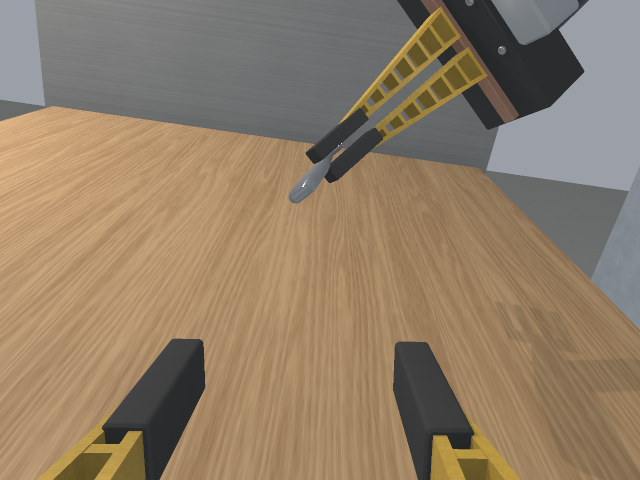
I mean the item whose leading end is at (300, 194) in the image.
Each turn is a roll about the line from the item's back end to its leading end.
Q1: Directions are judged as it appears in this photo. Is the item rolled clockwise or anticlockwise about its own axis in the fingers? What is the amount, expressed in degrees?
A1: 0 degrees

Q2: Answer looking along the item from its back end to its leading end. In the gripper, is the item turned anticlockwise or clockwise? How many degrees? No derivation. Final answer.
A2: 0 degrees
